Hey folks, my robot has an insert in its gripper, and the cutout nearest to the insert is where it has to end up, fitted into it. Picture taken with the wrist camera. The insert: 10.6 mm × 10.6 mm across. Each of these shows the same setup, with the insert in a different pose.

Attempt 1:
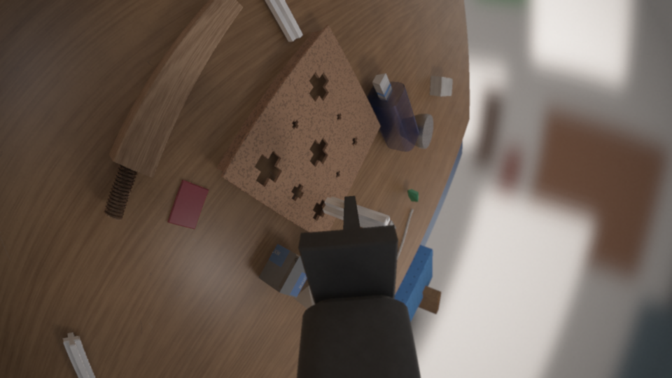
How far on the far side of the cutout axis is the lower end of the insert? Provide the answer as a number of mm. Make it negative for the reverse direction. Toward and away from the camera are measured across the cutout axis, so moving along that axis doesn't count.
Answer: -4

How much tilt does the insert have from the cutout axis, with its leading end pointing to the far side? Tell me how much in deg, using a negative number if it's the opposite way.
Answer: -7

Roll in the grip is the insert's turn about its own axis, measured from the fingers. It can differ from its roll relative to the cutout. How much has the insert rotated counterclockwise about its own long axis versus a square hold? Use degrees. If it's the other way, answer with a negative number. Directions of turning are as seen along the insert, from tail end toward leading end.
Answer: 20
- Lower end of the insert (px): (327, 204)
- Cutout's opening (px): (297, 192)

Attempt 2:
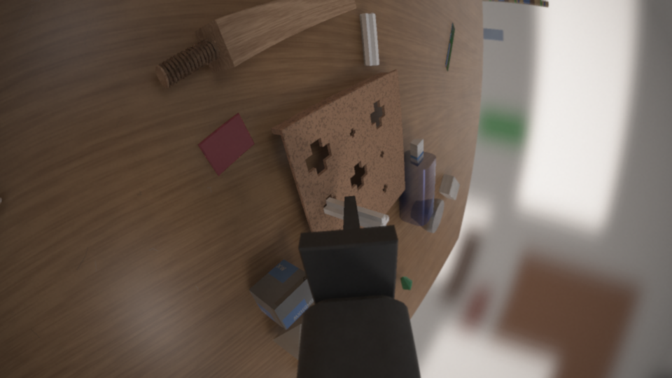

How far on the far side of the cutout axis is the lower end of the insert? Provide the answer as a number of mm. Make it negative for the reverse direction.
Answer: -1

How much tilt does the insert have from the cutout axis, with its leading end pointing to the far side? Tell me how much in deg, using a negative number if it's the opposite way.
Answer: 0

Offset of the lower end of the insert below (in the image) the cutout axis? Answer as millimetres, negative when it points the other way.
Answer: 2

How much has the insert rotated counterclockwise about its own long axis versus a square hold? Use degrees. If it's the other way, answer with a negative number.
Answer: 5
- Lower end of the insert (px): (328, 205)
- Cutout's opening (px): (330, 203)

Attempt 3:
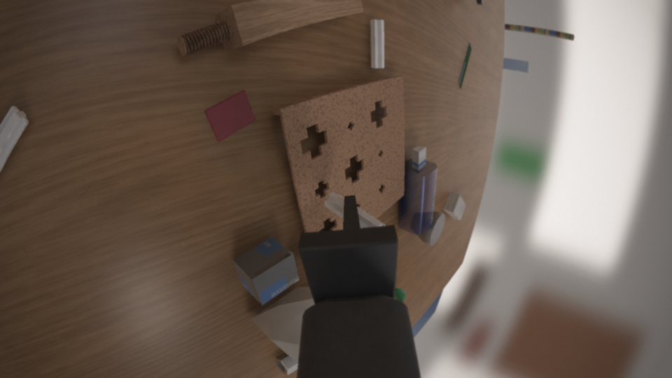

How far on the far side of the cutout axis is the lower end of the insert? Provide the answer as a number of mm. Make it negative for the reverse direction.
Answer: -2

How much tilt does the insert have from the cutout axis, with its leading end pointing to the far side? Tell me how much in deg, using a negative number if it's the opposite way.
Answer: -3

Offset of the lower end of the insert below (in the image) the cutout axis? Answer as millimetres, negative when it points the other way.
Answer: 4

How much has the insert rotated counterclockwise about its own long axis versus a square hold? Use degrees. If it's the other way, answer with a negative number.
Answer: 0
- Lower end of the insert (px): (330, 199)
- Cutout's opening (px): (322, 189)

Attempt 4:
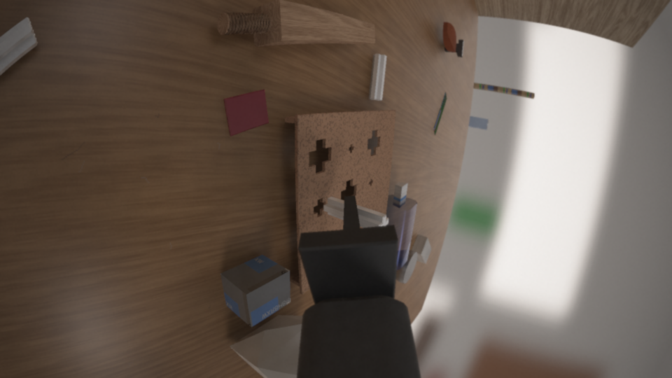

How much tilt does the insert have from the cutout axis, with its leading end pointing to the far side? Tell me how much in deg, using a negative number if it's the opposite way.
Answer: 2

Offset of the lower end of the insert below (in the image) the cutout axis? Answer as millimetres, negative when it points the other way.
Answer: -3

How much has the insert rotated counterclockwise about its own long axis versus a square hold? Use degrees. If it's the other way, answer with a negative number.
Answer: -13
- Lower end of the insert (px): (328, 205)
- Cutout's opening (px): (320, 207)

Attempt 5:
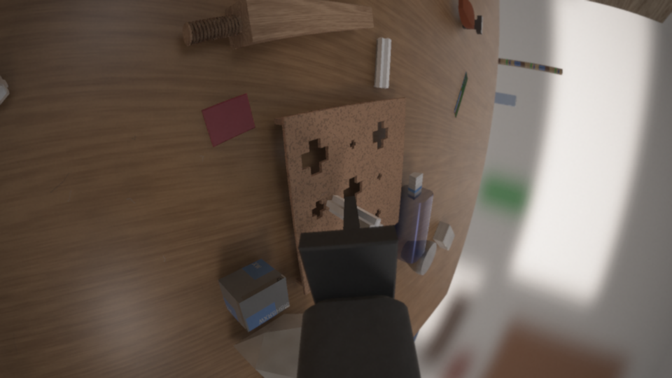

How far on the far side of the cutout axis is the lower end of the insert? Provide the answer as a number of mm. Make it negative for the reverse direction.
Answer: 8

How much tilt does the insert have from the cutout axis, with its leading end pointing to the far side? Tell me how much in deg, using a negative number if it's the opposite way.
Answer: 9

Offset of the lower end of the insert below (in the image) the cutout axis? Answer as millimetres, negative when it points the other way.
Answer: -7

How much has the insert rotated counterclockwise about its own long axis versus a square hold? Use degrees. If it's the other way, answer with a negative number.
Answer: -29
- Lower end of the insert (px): (332, 202)
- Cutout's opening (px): (319, 209)

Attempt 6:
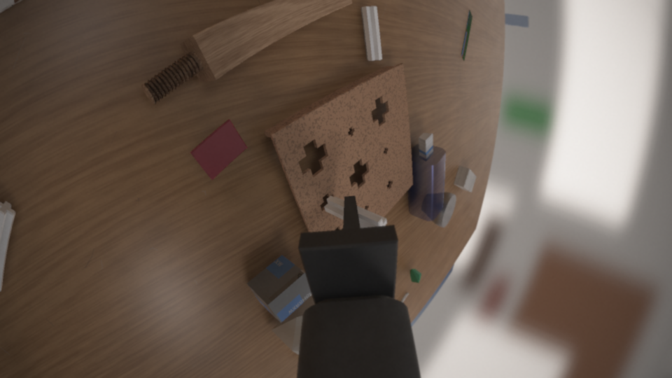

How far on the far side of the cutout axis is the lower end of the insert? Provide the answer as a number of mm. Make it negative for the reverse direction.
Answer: 0

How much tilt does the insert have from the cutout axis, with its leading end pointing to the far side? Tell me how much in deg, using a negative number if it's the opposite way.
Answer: 0

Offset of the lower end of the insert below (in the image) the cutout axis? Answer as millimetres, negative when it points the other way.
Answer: 0

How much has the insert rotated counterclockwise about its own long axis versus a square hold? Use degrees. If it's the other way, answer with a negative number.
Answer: 9
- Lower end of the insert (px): (330, 203)
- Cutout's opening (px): (327, 202)
